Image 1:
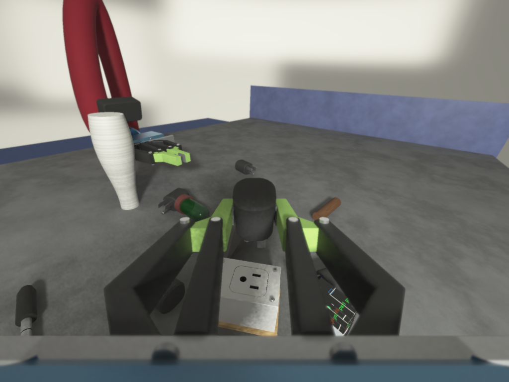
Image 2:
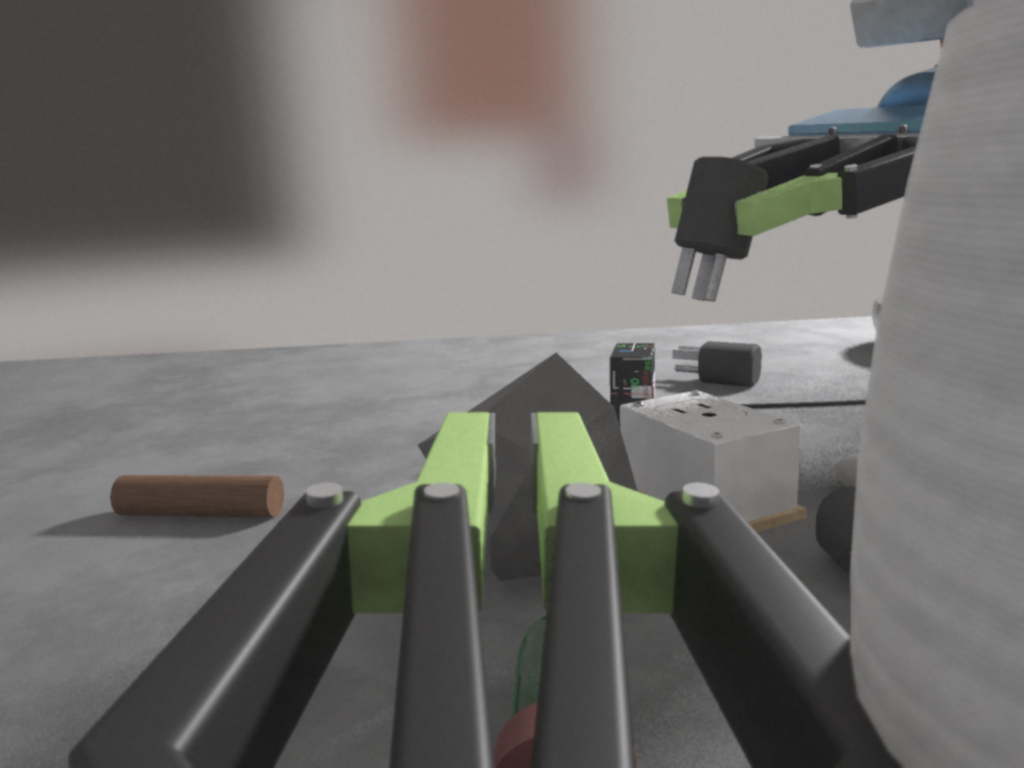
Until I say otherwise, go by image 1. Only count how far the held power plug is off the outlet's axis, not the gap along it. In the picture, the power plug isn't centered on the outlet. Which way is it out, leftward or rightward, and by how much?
Rightward, 2.0 mm
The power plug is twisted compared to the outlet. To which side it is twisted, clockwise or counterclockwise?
Counterclockwise
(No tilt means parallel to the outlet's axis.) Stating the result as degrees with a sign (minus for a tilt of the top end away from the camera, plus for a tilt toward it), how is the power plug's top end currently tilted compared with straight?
+17°
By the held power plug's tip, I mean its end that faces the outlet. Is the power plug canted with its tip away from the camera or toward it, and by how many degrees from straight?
Tip away from the camera, 17°
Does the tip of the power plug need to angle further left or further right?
Further left
